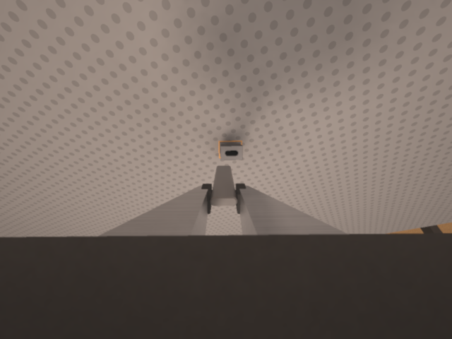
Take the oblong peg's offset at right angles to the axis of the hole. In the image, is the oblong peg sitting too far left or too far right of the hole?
Left
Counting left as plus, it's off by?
9.6 mm
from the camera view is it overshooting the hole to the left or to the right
to the left
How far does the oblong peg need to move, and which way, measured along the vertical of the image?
10.5 mm toward the top
